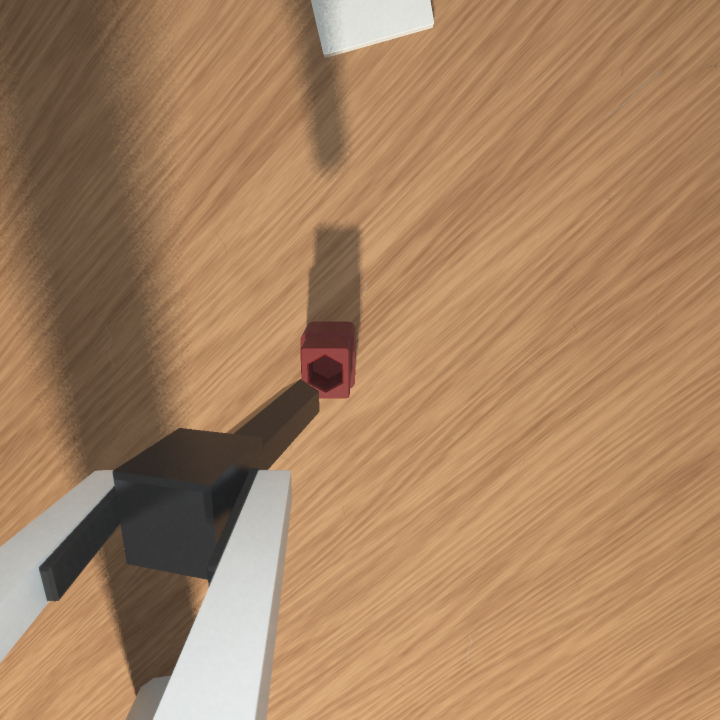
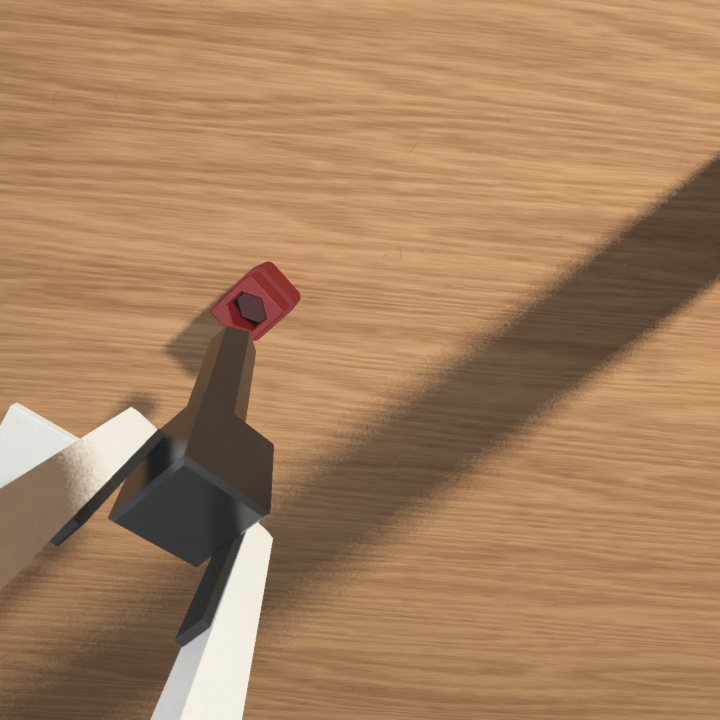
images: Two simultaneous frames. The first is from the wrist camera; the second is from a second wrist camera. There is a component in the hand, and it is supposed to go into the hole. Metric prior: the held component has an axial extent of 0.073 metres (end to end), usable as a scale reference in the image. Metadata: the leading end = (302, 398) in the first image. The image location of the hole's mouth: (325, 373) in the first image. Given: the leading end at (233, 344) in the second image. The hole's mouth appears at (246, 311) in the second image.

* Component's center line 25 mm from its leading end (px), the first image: (271, 428)
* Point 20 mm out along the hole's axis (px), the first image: (321, 391)
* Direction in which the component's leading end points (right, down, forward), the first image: [0.24, -0.25, 0.94]
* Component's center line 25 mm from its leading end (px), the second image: (223, 384)
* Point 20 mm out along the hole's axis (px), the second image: (232, 323)
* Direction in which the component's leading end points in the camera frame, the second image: [-0.13, -0.47, 0.87]
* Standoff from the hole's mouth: 30 mm
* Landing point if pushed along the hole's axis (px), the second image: (254, 324)
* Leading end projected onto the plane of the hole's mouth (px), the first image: (311, 370)

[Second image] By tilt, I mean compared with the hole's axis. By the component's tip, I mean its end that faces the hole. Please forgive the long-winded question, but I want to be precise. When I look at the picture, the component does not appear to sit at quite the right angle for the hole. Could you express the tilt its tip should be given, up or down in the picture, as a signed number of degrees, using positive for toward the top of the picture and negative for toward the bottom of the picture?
-11°

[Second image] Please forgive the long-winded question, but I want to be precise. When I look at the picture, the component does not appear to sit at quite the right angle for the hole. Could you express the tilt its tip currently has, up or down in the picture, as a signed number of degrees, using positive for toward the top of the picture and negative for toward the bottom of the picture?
+11°

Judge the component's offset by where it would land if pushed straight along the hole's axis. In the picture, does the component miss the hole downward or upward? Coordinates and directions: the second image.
It misses downward in the picture.

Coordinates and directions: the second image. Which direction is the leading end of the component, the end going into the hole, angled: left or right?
left

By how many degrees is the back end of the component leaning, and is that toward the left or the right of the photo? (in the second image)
8°, toward the right.

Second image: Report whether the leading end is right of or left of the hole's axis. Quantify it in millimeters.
3 mm right

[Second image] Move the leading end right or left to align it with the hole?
Left
